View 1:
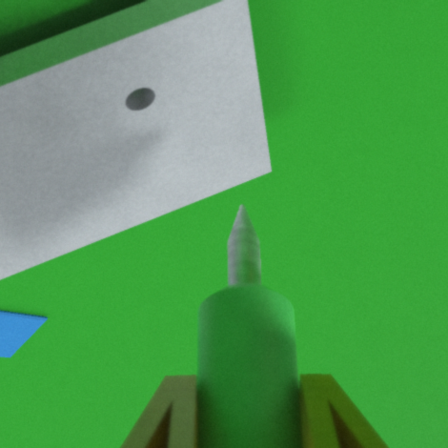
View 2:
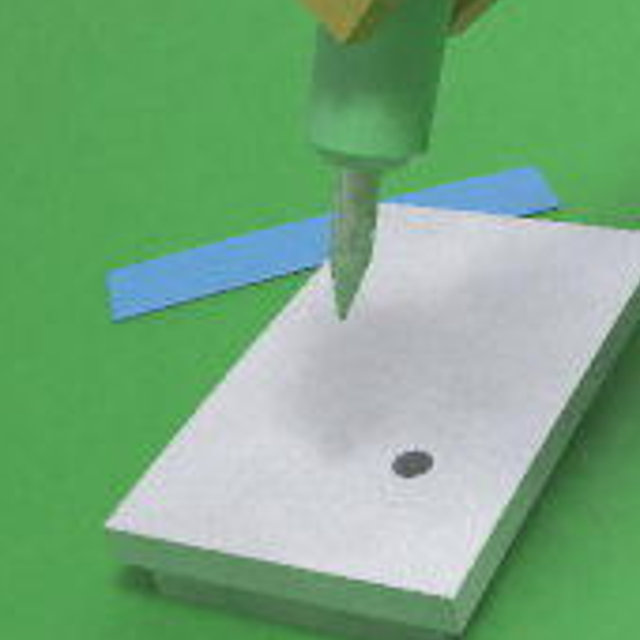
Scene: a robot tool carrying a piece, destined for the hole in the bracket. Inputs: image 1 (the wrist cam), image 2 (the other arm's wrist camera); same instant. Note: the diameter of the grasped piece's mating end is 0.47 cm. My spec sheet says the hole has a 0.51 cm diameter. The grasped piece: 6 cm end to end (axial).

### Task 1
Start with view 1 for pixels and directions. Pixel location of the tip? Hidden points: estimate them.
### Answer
(242, 206)
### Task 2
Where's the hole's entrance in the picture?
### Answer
(140, 99)
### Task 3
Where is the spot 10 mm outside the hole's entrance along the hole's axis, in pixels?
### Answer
(160, 144)
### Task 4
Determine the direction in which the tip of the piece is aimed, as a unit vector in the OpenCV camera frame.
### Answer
[0.00, -0.80, 0.60]
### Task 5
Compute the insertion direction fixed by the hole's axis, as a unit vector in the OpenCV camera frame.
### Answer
[-0.35, -0.78, 0.51]
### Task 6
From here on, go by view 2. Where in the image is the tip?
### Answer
(342, 319)
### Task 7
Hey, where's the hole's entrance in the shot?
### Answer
(412, 463)
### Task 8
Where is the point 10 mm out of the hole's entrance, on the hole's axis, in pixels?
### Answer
(400, 397)
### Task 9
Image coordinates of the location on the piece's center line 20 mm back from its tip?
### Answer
(365, 138)
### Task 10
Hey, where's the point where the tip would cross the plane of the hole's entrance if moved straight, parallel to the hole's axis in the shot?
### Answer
(378, 501)
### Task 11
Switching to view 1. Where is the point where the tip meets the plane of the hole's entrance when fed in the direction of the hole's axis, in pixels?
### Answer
(183, 86)
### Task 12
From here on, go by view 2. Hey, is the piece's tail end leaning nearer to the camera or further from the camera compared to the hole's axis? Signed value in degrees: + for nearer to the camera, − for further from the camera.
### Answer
-13
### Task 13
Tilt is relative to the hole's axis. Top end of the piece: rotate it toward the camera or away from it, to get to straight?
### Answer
Toward
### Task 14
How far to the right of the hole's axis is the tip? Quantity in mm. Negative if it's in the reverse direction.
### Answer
-5
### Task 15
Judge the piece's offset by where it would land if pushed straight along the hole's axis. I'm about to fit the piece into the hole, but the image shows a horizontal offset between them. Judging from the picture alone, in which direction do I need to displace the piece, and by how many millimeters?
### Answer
Right, 5 mm.
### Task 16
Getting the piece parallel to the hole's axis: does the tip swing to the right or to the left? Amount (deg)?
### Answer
17 degrees right
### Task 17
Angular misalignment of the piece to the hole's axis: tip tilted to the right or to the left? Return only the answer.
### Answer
Left
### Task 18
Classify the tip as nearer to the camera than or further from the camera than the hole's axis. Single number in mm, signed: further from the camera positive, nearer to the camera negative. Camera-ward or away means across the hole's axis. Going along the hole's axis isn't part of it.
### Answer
-6
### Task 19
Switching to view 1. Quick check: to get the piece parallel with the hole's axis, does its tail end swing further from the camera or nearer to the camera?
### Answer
Further
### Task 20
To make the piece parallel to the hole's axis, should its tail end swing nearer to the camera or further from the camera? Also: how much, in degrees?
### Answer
10 degrees further
